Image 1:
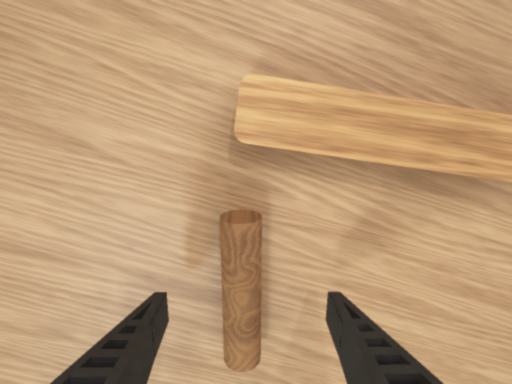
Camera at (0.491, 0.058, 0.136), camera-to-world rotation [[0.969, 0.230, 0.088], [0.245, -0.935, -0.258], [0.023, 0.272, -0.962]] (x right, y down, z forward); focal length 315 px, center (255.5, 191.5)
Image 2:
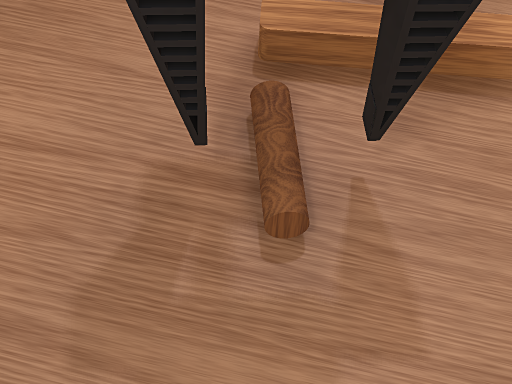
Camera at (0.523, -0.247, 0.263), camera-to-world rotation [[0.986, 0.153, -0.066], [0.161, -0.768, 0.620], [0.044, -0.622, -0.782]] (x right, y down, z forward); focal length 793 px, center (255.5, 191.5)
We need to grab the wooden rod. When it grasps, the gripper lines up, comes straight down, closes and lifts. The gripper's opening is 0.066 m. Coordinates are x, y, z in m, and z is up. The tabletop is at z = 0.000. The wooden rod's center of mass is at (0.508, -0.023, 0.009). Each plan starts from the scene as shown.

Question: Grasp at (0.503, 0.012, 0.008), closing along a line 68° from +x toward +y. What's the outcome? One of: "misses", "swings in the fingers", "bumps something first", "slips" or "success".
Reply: bumps something first

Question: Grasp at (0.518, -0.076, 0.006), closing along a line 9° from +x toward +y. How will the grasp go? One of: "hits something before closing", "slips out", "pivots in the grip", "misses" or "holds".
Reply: misses

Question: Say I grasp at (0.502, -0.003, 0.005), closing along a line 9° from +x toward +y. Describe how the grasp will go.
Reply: It's held firmly, and lifts cleanly.

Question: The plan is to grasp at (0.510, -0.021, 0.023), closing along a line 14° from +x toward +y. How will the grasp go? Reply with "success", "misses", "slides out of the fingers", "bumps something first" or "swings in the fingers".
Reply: misses

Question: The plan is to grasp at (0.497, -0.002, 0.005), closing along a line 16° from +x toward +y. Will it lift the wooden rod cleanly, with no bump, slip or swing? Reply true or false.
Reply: true

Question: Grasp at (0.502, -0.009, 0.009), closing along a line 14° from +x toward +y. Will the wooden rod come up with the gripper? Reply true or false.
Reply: true

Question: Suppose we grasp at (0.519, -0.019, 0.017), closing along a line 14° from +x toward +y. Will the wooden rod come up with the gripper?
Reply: No.

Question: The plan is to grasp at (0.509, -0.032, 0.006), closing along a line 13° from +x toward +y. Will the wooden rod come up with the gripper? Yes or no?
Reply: Yes

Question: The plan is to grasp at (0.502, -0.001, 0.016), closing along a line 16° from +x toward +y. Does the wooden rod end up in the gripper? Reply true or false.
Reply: false
